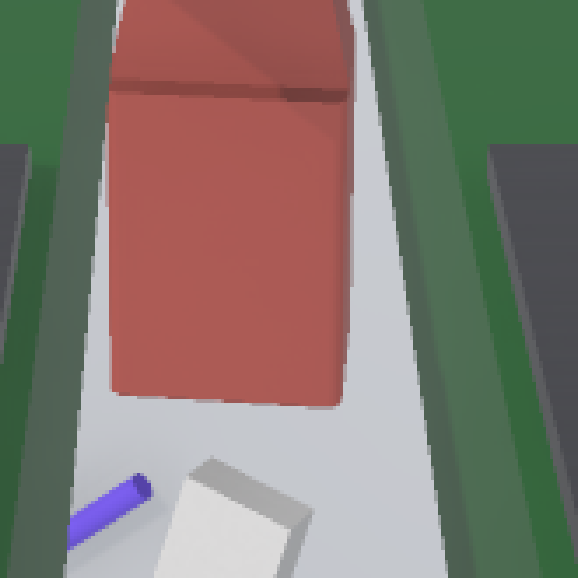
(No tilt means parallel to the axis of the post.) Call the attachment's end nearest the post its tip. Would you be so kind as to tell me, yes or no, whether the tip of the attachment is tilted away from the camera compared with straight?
Yes

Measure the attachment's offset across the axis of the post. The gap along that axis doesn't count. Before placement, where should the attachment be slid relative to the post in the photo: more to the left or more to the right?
It should be slid more to the right.

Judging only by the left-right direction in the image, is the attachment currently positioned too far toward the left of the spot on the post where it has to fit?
Yes

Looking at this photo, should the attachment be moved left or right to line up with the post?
It should be moved right.

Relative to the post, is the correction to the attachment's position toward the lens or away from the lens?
Toward the lens

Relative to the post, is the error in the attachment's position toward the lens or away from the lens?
Away from the lens

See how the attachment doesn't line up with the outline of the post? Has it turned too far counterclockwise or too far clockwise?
counterclockwise

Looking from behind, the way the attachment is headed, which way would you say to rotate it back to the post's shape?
Clockwise.

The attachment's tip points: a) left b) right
b

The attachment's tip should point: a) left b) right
a
